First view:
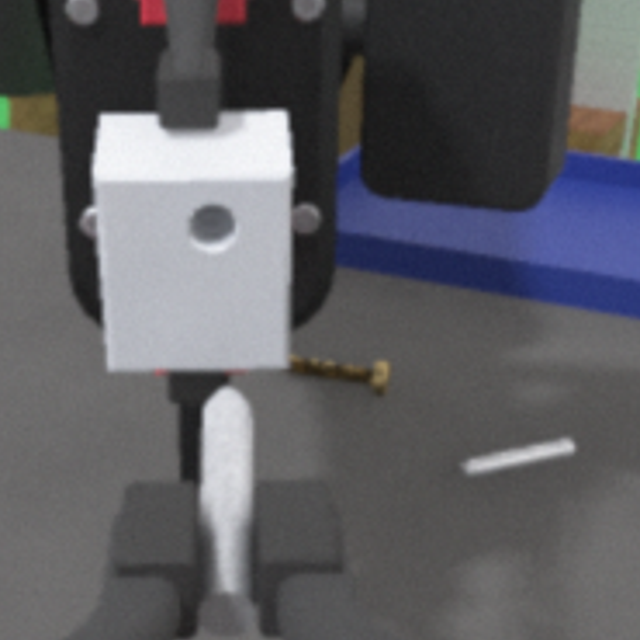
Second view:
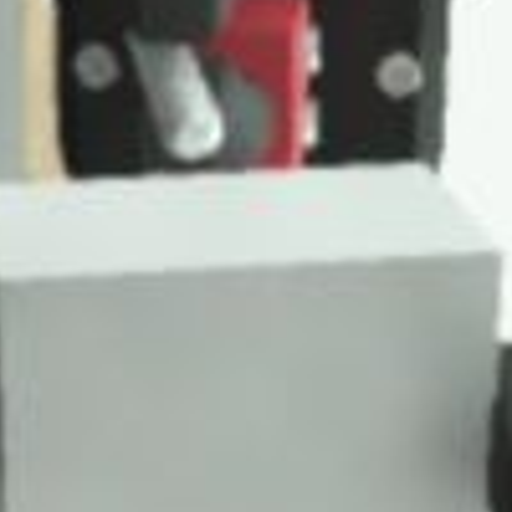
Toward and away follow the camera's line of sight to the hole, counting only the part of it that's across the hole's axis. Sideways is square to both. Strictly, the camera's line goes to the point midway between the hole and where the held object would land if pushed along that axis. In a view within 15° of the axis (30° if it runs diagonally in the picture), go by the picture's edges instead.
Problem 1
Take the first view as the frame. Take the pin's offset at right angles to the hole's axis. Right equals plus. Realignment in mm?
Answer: -1.4 mm
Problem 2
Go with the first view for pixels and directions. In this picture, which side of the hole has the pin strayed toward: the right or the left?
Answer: It has strayed toward the right.
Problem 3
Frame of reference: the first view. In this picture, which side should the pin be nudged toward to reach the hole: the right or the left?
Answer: It should be nudged toward the left.
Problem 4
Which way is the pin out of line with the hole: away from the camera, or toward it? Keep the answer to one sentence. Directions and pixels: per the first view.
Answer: It is out of line away from the camera.
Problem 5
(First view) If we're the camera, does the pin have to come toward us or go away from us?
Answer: toward us
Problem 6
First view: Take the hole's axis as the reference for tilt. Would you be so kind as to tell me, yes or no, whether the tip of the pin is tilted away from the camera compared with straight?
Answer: Yes
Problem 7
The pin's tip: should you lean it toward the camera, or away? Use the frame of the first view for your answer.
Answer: toward
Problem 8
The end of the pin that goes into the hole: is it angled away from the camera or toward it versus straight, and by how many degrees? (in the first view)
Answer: Away from the camera, 4°
